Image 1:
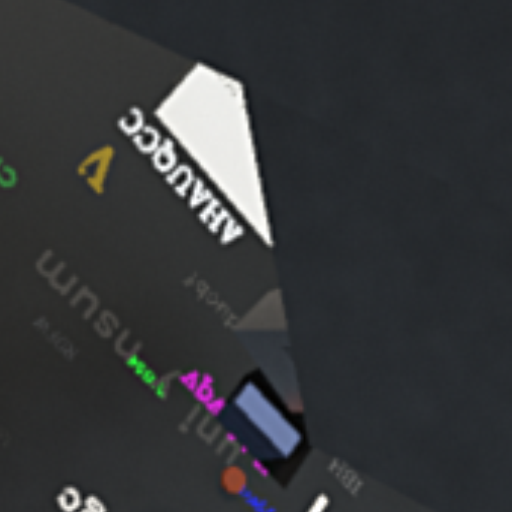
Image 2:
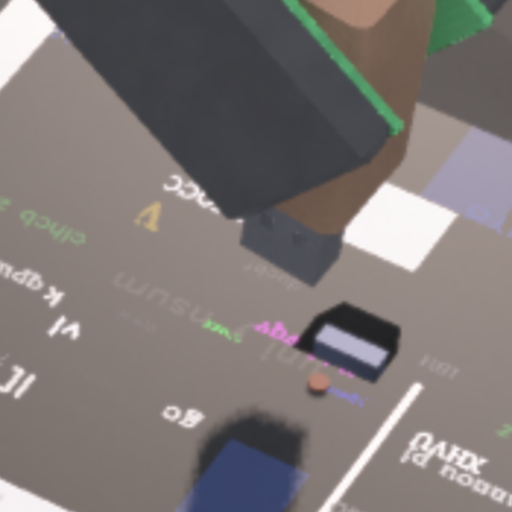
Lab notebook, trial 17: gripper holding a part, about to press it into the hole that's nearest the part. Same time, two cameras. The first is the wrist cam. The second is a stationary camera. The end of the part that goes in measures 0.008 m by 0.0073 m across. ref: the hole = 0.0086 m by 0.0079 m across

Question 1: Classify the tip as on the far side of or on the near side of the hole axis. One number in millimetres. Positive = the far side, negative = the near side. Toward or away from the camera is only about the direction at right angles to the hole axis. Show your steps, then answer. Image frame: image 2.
Image 2: tip at [298, 242], hole at [352, 339]
Image 1: tip at [290, 339], hole at [274, 418]
Let g be the gap along the axis, d the offset away from image 2's camera, and s the offset to the right in image 2
s ≈ -6.2 mm
In image 2 it looks 8.0 mm out along the axis: 0.7 g + 0.71 d + 0.01 s = 8.0
In image 1 it looks -5.7 mm across the axis (down is positive): -0.86 d + 0.51 s = -5.7
Solving: g = 8.5 mm, d = 3.0 mm
Answer: 3.0

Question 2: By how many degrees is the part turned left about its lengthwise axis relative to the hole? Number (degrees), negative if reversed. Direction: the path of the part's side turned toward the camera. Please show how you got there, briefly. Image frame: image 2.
Across its tip, its midline runs from [261, 220] to [334, 264]
Matched to the hole, that would run from [259, 222] to [336, 261]
So it's rolled about 4° left
Answer: 4

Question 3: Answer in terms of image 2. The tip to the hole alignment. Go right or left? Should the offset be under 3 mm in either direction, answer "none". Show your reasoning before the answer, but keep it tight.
Tip at [298, 242], hole at [352, 339]
Gap along the axis ≈ 8.4 mm
Pushed straight in, it lands at [288, 307]
Its miss has a component of 68.0 px left
Scale that way ≈ 10.89 px/mm
Offset = 68.0 / 10.89 = 6.2 mm
Answer: Right

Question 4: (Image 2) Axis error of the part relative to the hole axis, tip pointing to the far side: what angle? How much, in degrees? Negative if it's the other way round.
9
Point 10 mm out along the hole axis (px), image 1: [357, 403]
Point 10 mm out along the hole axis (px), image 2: [364, 262]
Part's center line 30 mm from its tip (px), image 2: [335, 35]
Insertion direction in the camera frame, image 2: [-0.06, 0.65, 0.75]
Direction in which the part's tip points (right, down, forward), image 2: [-0.06, 0.53, 0.85]
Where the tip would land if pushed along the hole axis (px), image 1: [221, 354]
